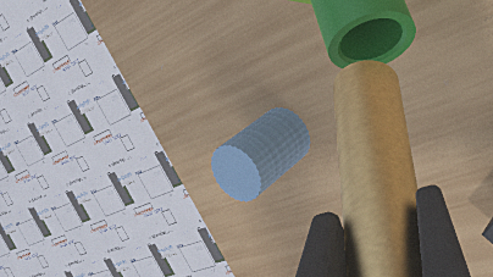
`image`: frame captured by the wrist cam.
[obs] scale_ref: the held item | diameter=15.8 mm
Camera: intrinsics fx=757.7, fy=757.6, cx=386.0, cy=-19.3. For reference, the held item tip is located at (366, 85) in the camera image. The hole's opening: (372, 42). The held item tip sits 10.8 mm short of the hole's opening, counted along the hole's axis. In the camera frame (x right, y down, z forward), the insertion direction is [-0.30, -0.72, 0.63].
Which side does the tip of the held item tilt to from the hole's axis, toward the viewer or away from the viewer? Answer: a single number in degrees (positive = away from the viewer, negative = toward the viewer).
15
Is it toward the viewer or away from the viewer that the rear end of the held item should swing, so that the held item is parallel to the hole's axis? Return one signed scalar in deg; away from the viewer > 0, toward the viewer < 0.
15
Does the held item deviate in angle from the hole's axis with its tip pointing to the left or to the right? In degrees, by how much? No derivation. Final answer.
right, 8°
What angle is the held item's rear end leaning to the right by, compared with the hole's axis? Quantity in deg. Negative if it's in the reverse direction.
-8
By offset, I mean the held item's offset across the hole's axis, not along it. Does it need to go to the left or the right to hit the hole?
right
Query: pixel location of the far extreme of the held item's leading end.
(373, 107)
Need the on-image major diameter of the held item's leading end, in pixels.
66 px
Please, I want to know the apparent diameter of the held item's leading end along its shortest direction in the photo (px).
48 px
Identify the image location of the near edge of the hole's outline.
(366, 23)
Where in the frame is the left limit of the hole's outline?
(341, 53)
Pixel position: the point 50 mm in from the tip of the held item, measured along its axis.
(389, 271)
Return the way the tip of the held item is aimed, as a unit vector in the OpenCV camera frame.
[-0.11, -0.58, 0.81]
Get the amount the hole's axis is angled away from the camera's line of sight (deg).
55°
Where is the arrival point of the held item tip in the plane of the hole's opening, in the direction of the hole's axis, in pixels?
(353, 50)
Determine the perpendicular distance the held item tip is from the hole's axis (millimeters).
5.1 mm
